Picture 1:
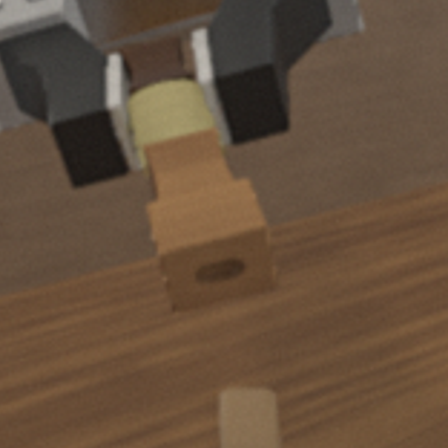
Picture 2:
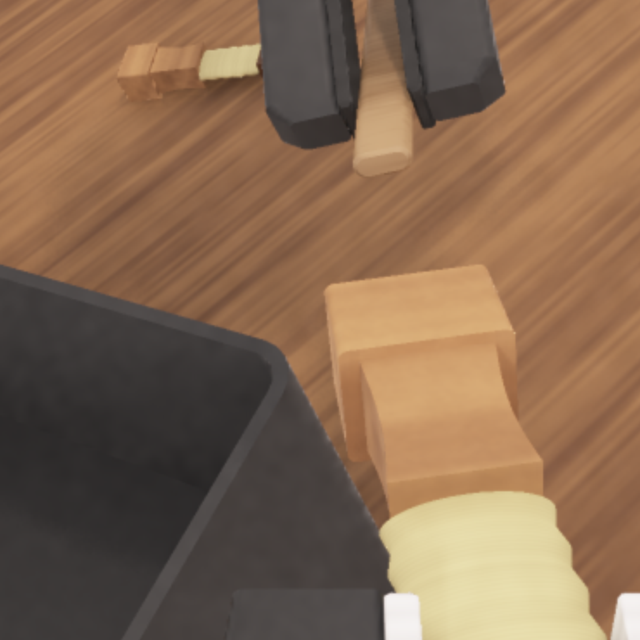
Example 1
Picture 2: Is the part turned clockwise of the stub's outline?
Yes.
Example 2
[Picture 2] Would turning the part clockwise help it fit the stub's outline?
No.
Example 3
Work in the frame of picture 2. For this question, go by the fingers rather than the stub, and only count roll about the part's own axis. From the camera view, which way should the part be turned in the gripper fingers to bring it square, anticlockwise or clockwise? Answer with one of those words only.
clockwise
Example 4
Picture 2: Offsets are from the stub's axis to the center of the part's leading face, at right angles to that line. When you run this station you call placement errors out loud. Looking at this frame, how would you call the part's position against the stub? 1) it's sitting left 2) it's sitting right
2
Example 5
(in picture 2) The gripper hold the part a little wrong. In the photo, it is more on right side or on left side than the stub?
Right side
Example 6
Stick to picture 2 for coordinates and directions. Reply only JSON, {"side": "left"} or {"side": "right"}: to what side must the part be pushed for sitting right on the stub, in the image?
{"side": "left"}
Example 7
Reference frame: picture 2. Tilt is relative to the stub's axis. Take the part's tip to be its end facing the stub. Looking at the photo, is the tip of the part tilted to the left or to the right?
To the left.
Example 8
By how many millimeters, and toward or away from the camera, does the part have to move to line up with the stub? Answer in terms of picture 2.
2.2 mm toward the camera.
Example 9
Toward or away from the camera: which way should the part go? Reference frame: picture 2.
Toward the camera
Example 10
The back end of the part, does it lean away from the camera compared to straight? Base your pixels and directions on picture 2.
No
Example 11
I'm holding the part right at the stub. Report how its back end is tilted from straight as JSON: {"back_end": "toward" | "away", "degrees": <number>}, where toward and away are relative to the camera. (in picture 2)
{"back_end": "toward", "degrees": 2}
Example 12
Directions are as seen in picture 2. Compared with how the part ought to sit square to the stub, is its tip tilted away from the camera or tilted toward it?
Away from the camera
